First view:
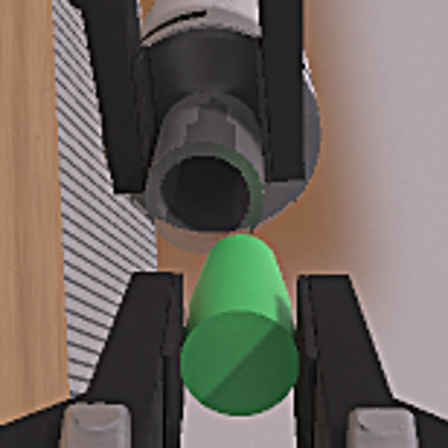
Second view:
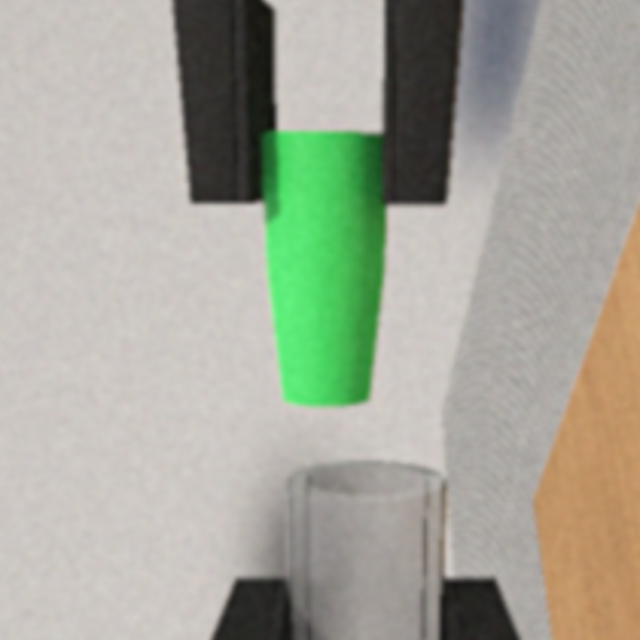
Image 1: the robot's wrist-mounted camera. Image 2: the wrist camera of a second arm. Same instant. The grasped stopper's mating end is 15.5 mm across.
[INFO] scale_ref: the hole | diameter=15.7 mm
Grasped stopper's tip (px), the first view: (240, 267)
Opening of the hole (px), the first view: (204, 199)
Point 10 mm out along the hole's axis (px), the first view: (202, 219)
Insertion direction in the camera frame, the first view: [0.02, -0.34, 0.94]
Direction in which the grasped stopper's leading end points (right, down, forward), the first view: [0.02, -0.34, 0.94]
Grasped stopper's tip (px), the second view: (326, 398)
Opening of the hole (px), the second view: (367, 479)
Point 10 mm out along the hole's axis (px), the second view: (367, 402)
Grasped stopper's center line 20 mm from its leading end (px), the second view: (326, 246)
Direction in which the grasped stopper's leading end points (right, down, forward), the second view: [-0.01, 0.96, 0.29]
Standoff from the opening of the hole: 8.7 mm
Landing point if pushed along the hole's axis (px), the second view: (326, 461)
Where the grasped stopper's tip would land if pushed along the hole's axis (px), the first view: (240, 247)
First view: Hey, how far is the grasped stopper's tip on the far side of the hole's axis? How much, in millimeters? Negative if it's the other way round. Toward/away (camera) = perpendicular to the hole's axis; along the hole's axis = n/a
8.6
